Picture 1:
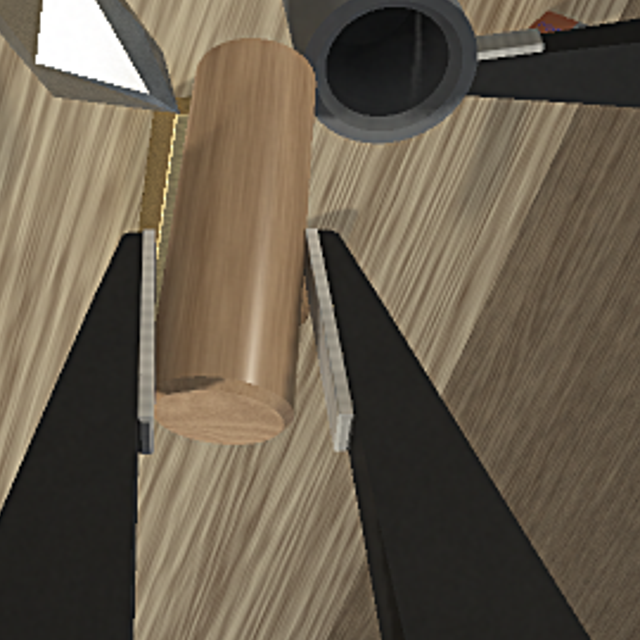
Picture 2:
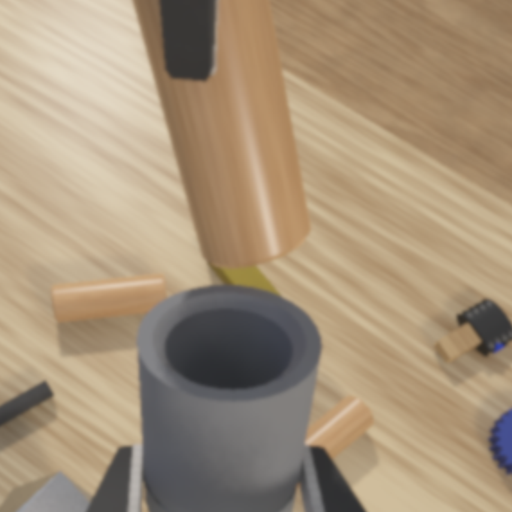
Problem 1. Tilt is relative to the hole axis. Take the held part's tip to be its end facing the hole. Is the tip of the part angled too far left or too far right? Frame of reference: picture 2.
Too far right
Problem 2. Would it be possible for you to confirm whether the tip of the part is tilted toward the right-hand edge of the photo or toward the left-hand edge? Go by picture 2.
It is tilted toward the right-hand edge.
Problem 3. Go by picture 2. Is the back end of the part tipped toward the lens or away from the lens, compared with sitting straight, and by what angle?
Away from the lens, 11°
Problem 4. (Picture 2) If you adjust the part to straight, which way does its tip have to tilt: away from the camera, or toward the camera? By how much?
Away from the camera, 11 degrees
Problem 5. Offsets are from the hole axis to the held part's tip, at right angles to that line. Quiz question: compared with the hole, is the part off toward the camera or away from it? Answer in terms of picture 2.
Away from it
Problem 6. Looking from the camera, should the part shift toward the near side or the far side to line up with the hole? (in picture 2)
Near side
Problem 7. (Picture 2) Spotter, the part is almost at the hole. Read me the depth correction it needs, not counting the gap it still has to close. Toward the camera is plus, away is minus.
+23.9 mm
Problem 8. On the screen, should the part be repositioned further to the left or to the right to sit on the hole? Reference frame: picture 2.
It should be repositioned further to the left.
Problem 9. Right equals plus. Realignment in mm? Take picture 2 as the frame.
-3.7 mm
